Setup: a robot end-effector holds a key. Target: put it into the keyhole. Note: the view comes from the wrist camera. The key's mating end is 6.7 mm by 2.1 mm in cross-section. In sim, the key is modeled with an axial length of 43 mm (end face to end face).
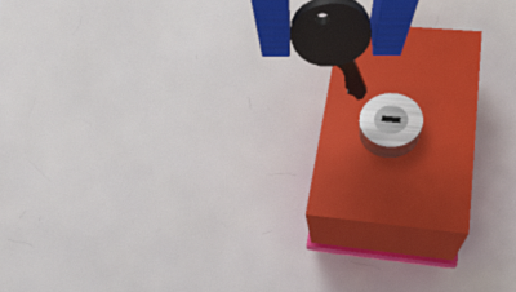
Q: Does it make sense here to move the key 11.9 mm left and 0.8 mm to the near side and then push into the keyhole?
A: Not yet. That move goes the wrong way. Swing the key's rear end 17° right, pivoting on its tip. Turn it 10° clockwise, as seen from its rear end. Move the key 11.9 mm right and 0.8 mm to the near side. Then slide it straight in.
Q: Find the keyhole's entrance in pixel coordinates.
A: (391, 119)
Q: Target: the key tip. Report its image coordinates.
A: (360, 97)
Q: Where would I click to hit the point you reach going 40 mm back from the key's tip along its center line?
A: (320, 11)
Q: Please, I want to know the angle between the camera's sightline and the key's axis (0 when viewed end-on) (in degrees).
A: 41°
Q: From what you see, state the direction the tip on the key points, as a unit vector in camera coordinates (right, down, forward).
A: [0.38, 0.32, 0.87]
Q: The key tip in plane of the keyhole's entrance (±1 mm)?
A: No
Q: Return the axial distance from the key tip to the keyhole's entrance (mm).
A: 11.1 mm
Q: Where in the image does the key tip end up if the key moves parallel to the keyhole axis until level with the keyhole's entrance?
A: (359, 116)
